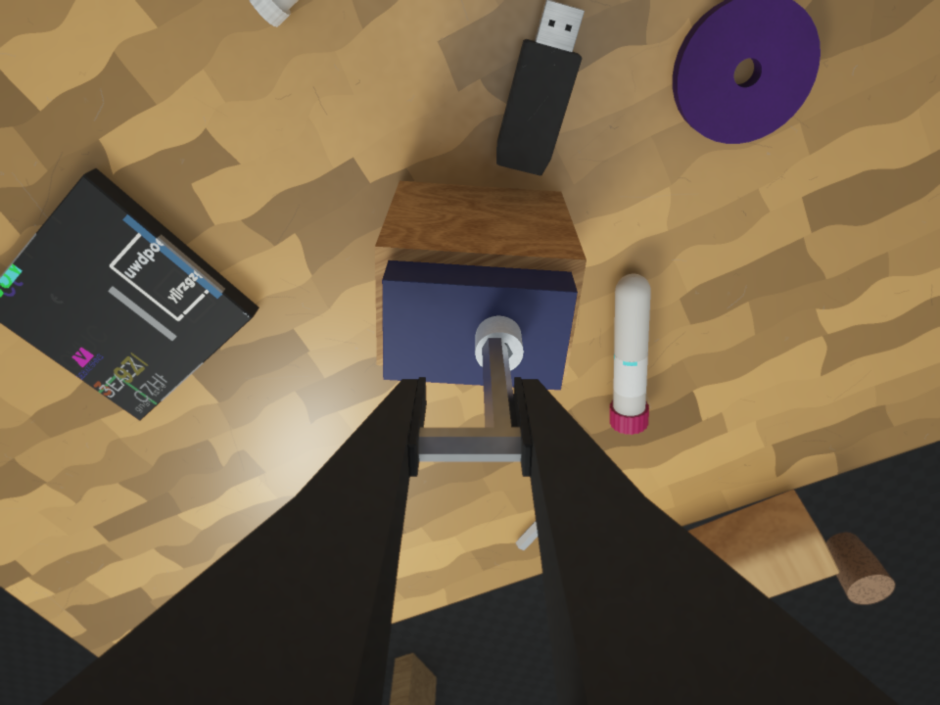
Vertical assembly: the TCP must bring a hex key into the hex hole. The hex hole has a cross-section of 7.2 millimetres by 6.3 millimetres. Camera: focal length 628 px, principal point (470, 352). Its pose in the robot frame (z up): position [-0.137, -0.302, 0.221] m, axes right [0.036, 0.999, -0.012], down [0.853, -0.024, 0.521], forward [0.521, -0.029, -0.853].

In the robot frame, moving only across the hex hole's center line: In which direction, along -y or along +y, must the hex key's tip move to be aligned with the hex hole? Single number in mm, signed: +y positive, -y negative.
+1
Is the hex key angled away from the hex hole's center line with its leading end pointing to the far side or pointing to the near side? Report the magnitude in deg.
7 degrees to the far side
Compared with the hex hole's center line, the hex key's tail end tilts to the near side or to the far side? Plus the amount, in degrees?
7 degrees to the near side
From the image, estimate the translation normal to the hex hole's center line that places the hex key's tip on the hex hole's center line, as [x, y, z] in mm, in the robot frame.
[3.1, 1.2, 0.0]
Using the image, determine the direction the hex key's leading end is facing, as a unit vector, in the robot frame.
[0.12, -0.02, -0.99]
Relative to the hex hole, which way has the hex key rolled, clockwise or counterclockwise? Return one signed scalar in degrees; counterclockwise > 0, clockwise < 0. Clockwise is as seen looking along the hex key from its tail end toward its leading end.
+4
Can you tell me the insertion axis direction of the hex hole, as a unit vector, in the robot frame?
[0.00, 0.00, -1.00]
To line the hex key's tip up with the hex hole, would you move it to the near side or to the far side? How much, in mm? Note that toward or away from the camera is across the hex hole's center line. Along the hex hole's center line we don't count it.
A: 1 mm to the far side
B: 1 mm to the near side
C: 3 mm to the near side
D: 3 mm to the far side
D
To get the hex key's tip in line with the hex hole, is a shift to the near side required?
No
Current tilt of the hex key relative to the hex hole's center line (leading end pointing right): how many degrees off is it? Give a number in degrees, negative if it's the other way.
-1
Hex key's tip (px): (494, 347)
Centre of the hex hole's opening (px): (499, 353)
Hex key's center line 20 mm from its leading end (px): (497, 384)
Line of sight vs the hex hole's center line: 32 degrees
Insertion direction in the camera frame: [0.01, -0.52, 0.85]
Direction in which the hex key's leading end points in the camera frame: [0.00, -0.42, 0.91]
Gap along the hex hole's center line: 2 mm
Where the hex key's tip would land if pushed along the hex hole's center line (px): (494, 342)
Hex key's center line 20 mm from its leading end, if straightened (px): (496, 393)
